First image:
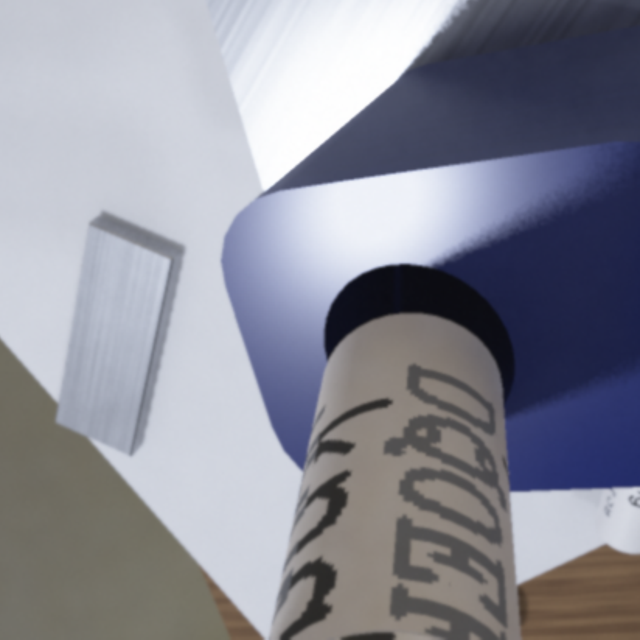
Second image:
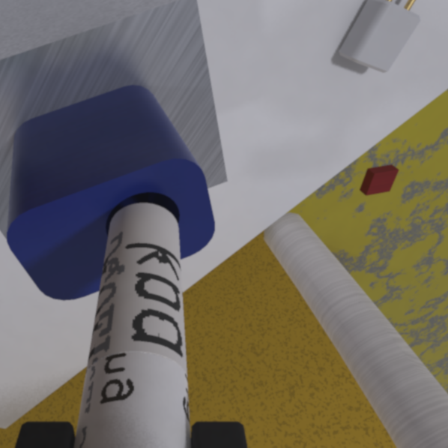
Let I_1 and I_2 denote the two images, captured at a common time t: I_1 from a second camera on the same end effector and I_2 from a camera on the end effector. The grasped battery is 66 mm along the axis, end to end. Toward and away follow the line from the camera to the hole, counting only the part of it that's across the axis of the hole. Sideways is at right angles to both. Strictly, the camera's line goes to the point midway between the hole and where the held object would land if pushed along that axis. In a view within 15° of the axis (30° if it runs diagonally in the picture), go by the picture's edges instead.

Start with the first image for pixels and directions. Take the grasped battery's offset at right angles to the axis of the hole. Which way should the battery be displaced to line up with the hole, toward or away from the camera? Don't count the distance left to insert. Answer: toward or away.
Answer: toward

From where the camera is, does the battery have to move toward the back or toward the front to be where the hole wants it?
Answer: front

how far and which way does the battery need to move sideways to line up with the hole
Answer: 1.4 mm left

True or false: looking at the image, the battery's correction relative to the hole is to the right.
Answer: False

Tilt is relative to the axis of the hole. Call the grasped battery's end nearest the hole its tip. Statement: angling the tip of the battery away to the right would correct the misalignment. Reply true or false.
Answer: true

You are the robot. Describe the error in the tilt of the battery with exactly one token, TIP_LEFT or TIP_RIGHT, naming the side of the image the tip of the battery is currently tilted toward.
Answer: TIP_LEFT

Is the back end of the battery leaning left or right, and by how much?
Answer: Right, 14°
